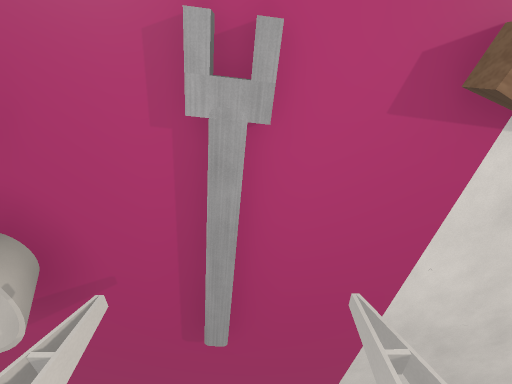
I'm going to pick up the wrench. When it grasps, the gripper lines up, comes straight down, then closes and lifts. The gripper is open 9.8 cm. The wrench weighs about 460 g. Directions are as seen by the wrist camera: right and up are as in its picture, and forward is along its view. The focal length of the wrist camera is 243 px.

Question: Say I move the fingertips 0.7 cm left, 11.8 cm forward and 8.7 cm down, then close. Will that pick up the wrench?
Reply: No.

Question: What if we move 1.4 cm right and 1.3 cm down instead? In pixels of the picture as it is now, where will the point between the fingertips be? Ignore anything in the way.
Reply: (264, 331)

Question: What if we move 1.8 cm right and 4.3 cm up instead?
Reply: (274, 192)

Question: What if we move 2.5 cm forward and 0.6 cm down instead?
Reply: (234, 290)

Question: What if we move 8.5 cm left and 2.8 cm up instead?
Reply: (17, 230)
